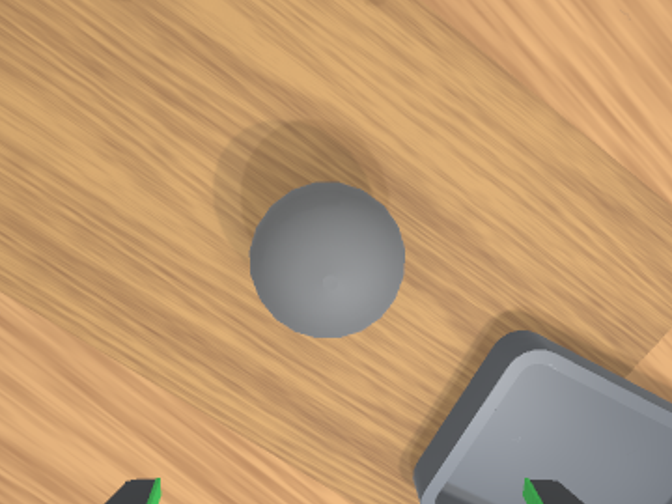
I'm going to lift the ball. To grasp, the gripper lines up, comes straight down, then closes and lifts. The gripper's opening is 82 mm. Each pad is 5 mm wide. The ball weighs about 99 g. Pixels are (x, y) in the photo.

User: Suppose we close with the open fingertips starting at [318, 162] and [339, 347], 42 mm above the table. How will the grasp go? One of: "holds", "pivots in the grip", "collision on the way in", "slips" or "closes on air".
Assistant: holds
